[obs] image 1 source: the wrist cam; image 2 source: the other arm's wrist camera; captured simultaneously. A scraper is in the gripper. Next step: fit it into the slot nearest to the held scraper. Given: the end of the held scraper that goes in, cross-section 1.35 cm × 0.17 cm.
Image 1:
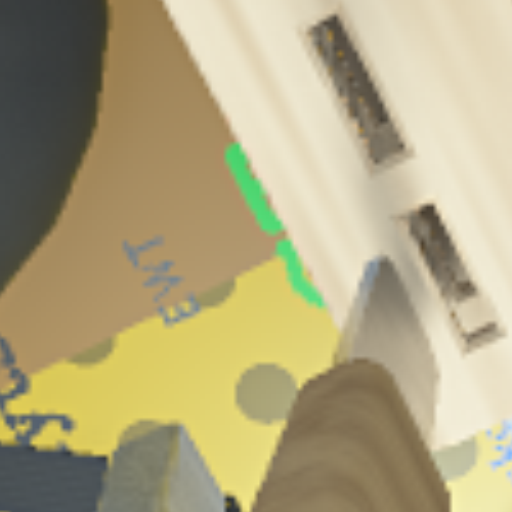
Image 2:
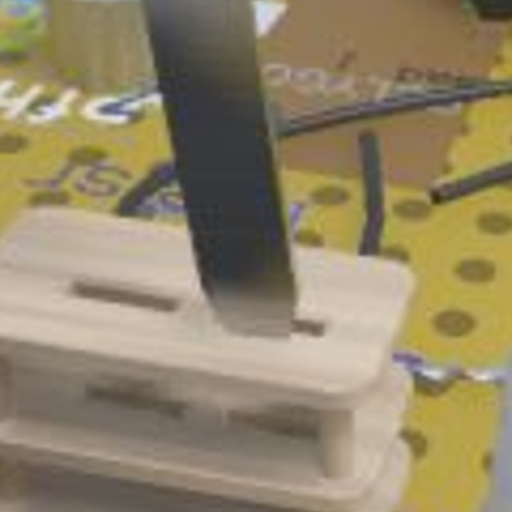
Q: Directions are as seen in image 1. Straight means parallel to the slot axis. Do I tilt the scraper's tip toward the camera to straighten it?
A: Yes.
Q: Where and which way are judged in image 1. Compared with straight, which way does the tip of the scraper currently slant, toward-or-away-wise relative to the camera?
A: Away from the camera
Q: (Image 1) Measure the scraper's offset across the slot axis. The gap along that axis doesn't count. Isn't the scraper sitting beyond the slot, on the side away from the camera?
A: Yes
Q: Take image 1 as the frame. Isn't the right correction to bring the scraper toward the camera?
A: Yes
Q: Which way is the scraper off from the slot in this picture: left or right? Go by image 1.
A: left
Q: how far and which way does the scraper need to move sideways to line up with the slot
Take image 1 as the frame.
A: 4.7 mm right
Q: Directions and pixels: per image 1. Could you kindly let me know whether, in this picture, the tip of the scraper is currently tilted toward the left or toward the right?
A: The tip is tilted toward the right.
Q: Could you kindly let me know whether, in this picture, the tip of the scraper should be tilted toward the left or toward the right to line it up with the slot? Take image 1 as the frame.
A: The tip should be tilted toward the left.
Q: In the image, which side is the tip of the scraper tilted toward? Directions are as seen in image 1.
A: Right
